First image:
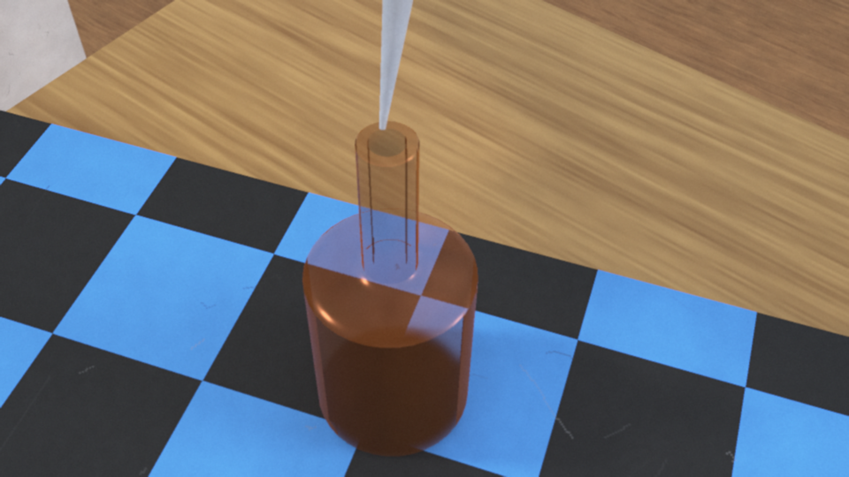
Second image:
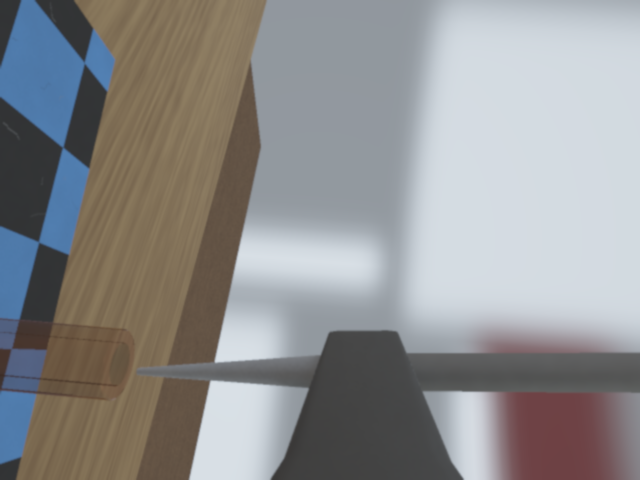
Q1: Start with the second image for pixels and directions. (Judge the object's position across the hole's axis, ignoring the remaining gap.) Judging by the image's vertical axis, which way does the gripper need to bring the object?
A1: Up
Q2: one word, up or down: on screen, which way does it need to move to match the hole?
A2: up
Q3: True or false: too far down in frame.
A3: True
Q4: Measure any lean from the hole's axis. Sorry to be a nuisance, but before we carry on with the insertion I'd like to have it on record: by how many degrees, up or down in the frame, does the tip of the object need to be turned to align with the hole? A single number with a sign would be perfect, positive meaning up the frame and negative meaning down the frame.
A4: +5°
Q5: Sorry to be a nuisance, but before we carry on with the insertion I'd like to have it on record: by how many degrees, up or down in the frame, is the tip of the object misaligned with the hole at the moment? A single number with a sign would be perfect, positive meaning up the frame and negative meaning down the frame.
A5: -5°
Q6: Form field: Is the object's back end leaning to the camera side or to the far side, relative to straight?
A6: The back end leans 5° to the camera side.
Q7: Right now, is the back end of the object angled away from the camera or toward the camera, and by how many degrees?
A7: Toward the camera, 5 degrees
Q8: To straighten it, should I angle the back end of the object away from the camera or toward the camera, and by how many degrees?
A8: Away from the camera, 5 degrees
